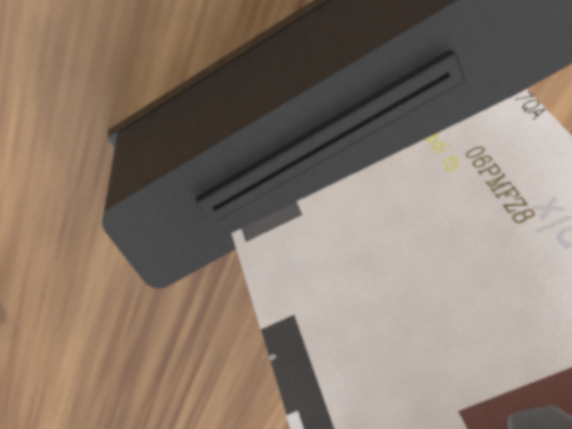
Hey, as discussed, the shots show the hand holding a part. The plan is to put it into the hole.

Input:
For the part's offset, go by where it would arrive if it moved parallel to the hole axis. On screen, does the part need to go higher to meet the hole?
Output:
No
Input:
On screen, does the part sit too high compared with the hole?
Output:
Yes
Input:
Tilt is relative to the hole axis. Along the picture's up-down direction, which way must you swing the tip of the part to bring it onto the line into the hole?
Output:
Downward
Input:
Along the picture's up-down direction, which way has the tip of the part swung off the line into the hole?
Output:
Upward
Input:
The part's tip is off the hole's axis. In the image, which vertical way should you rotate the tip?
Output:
Down
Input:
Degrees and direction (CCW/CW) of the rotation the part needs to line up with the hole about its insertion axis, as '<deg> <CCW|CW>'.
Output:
2.6 CCW
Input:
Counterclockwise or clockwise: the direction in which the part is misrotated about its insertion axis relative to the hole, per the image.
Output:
clockwise
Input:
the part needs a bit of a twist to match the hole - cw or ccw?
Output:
ccw
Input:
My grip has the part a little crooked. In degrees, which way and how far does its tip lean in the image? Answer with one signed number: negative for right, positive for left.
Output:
6.2°
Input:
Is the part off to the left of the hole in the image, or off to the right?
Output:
It's off to the right.
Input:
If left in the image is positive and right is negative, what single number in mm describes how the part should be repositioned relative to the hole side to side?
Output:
+2 mm
